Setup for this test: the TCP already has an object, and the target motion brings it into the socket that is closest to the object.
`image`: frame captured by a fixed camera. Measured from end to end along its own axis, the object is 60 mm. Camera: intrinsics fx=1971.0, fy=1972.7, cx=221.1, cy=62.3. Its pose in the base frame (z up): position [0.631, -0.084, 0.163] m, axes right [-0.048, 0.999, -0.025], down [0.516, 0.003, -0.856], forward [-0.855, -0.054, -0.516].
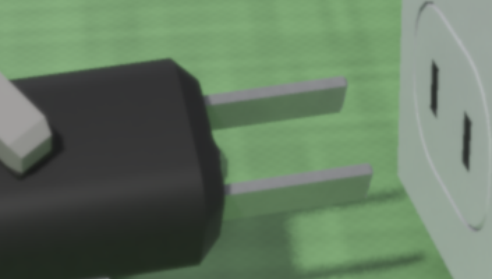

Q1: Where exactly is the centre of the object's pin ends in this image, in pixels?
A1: [356, 136]
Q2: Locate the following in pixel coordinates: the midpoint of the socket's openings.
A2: [450, 114]
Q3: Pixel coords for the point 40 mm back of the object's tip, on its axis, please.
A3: [36, 183]
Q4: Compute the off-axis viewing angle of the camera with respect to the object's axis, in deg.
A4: 76.3 degrees
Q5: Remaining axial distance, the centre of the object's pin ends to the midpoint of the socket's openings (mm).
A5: 12 mm
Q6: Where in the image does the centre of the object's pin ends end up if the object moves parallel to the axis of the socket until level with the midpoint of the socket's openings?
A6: [449, 123]
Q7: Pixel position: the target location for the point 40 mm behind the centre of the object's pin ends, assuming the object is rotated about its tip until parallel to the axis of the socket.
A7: [36, 183]
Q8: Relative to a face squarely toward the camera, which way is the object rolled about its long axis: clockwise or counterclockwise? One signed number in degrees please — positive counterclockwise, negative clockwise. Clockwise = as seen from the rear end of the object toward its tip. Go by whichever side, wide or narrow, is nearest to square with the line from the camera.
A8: 29.4
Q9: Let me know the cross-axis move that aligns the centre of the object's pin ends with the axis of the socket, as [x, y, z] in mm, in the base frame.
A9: [0.0, 0.0, 1.2]
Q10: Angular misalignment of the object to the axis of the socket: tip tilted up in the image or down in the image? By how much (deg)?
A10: 0.0 degrees
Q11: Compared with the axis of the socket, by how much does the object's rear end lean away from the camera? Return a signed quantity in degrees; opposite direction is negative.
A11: 0.0
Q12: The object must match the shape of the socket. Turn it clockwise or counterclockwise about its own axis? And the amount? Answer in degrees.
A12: counterclockwise, 26.3 degrees
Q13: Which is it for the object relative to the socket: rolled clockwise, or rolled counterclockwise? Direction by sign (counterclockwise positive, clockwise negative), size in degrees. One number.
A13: -26.3
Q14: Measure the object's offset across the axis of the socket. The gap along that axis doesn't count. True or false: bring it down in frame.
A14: False
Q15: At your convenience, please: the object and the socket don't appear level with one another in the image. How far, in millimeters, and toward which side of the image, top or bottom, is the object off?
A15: Toward the bottom, 1 mm
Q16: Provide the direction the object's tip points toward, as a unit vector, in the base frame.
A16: [-0.27, 0.96, 0.00]
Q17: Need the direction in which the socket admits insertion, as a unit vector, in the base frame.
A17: [-0.27, 0.96, 0.00]
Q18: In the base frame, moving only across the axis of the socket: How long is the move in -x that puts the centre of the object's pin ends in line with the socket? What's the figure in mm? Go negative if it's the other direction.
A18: 0
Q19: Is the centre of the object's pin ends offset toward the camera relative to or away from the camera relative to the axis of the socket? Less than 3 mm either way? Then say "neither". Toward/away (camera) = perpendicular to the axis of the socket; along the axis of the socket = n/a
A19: neither
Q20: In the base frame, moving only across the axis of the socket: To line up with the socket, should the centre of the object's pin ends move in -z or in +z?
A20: +z
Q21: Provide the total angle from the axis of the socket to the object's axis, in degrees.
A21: 0.0 degrees
